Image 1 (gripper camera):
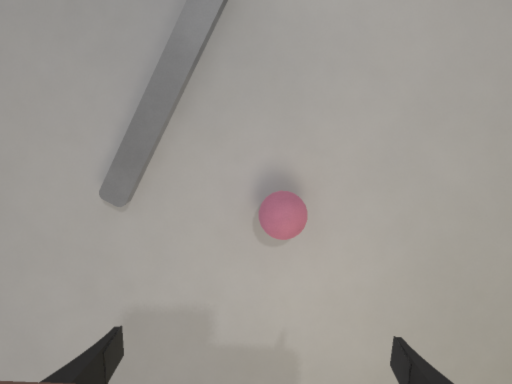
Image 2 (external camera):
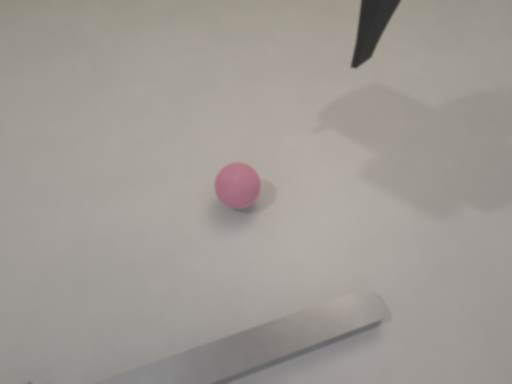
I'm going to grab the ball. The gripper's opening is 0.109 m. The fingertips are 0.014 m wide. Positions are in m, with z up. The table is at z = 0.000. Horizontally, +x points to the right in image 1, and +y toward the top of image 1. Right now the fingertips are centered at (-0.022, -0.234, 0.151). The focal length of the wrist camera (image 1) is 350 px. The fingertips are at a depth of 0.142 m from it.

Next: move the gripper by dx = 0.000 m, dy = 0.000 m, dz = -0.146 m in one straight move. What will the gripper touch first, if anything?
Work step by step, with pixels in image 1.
Path of the gripper's tip: (256, 345) to (260, 228)
Height above the table: 0.151 m to 0.005 m
Nothing is in the way.
Answer: Nothing

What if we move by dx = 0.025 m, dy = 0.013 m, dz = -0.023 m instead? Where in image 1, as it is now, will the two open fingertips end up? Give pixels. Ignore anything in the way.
(194, 284) and (432, 293)

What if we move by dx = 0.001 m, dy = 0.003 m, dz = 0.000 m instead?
(125, 334) and (394, 345)
